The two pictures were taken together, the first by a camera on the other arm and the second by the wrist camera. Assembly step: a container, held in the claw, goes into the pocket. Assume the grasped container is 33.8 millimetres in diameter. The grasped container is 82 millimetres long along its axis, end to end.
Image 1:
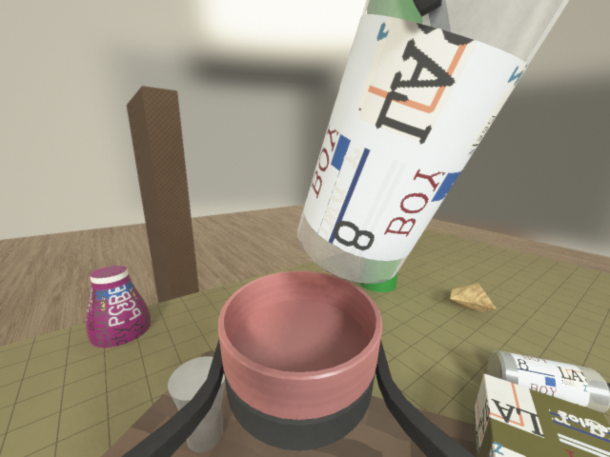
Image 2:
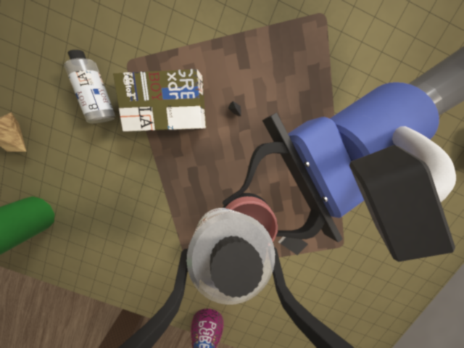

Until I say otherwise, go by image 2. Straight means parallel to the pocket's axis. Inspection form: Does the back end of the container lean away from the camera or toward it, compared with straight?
The back end leans 18° toward the camera.
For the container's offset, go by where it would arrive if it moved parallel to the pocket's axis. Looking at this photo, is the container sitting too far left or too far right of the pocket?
It's sitting too far left.
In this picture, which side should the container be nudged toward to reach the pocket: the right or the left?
It should be nudged toward the right.
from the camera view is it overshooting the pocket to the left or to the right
to the left
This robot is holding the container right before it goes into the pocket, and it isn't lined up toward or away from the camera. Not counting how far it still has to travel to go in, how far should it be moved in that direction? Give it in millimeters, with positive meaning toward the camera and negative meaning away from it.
-6.8 mm
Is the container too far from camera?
No
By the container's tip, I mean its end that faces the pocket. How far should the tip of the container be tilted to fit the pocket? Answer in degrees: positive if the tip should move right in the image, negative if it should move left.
+7°
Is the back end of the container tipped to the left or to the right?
right
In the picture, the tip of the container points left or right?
left
